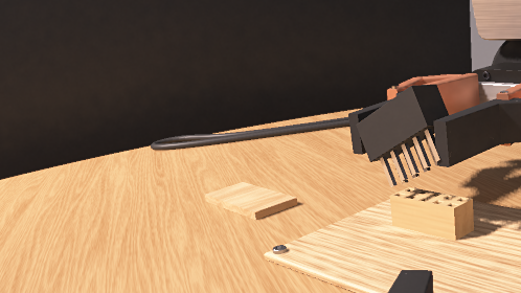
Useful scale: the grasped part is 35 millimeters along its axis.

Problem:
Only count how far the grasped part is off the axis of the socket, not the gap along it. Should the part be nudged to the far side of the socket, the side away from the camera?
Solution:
Yes
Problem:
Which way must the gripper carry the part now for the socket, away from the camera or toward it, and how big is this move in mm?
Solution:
Away from the camera, 5.1 mm.
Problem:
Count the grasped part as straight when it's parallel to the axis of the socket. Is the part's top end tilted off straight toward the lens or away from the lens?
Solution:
Away from the lens, 24 degrees.
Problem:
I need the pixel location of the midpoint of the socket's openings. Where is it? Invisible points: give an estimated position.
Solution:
(430, 197)
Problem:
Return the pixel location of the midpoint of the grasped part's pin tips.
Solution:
(421, 172)
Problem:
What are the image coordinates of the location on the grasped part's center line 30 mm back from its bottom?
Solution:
(398, 113)
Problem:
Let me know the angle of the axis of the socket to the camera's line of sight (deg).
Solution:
72°
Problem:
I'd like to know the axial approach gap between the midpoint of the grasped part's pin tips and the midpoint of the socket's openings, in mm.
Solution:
13.8 mm
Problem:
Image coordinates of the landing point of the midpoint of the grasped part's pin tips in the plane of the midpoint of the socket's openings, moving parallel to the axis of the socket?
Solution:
(423, 201)
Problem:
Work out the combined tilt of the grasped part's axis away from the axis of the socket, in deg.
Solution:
30°
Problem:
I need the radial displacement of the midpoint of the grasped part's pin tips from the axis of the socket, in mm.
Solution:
6.0 mm
